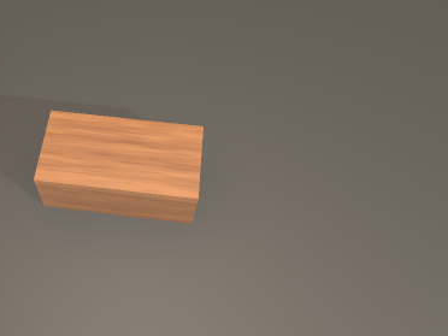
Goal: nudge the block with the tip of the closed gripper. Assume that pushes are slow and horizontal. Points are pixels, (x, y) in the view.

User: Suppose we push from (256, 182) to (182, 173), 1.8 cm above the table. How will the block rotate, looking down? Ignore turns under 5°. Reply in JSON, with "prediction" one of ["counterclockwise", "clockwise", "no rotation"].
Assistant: {"prediction": "no rotation"}

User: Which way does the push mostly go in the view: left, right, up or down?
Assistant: left
